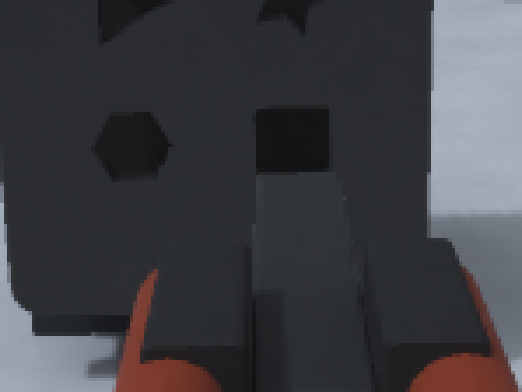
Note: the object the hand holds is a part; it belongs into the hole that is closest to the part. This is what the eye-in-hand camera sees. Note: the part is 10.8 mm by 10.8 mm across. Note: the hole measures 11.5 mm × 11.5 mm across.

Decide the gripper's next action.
It's lined up and straight, so slide it straight in.
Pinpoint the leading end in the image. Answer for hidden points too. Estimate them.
[298, 212]
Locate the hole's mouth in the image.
[293, 144]
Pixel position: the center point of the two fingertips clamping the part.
[308, 348]
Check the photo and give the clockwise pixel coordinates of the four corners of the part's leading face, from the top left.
[260, 176], [336, 174], [336, 247], [261, 248]
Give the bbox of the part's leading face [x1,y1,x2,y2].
[260, 174, 336, 248]
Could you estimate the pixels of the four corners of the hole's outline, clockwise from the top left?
[254, 107], [331, 106], [331, 181], [255, 182]
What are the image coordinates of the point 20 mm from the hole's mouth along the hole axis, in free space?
[296, 178]
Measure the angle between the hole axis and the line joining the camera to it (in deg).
13.5
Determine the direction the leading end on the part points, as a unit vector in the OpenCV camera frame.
[0.00, -0.37, 0.93]
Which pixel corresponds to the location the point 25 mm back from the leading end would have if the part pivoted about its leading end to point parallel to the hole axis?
[304, 273]
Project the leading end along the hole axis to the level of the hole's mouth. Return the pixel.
[292, 144]
